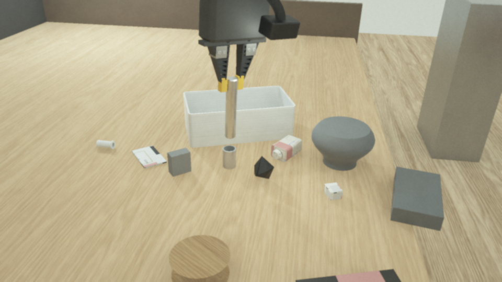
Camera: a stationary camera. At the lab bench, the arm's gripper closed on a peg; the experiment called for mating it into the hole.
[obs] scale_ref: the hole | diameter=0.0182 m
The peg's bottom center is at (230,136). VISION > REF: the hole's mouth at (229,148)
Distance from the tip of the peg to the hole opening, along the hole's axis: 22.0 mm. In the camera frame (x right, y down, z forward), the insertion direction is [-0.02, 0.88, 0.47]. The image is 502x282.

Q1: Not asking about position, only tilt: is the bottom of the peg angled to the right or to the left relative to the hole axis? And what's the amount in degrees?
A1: 2 deg left
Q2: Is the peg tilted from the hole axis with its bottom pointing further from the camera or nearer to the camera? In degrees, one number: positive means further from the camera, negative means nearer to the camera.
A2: 2
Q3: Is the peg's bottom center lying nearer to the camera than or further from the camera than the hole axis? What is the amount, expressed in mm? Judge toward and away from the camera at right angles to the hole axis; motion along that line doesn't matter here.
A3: Unclear from this view: somewhere between 5.0 mm nearer and 9.0 mm further. I'd look again from closer, or from another side.
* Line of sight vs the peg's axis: 61 deg
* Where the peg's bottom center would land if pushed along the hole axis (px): (230,148)
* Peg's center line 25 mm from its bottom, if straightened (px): (230,121)
